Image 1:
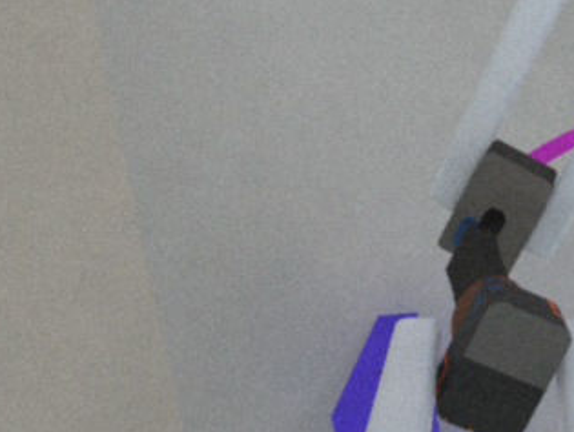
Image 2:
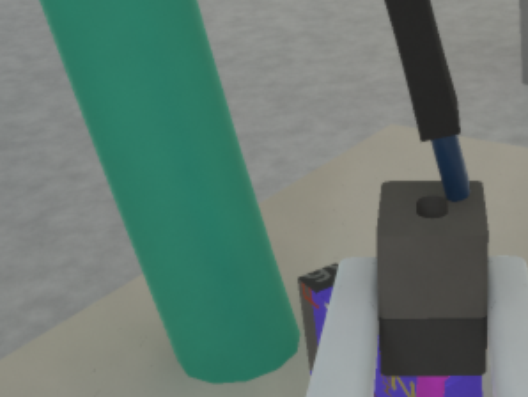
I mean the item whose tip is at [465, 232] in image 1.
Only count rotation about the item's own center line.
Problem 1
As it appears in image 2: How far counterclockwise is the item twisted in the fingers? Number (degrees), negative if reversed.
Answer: -26
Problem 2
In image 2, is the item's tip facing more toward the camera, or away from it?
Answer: Away
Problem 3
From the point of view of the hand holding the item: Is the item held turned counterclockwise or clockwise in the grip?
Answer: Clockwise
